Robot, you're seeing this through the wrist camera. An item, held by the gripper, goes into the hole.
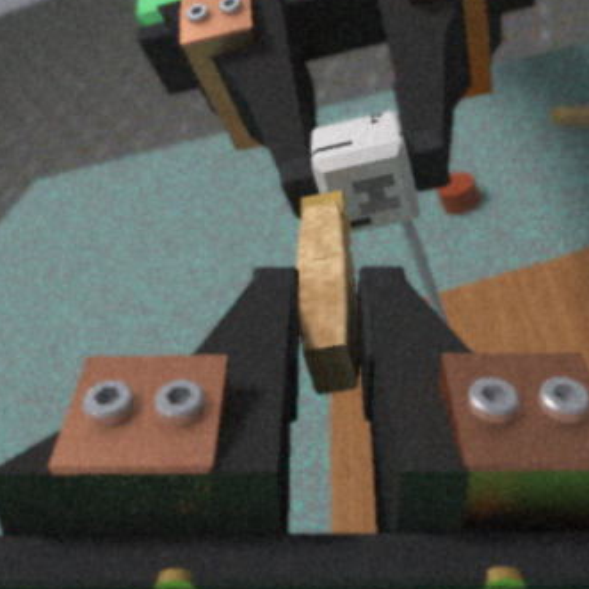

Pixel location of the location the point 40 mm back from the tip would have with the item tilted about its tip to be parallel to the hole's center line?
(330, 348)

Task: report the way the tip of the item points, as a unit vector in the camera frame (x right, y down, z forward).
[0.00, -0.49, 0.87]

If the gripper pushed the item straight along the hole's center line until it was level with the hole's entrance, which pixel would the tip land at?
(325, 198)

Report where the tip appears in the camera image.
(325, 209)

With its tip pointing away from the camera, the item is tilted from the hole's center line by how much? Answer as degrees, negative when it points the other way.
0

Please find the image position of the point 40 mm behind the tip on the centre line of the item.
(330, 348)

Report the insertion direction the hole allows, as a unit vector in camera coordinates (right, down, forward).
[0.00, -0.49, 0.87]

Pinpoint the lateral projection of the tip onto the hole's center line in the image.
(378, 206)

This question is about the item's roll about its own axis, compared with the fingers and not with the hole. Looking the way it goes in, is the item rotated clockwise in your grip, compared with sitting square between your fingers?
No

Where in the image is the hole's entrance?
(376, 195)

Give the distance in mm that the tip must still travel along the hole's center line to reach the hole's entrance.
4 mm

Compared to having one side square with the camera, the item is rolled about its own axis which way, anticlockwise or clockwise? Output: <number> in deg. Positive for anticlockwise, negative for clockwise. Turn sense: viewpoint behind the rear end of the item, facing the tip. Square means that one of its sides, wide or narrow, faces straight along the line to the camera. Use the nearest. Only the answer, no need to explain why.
+11
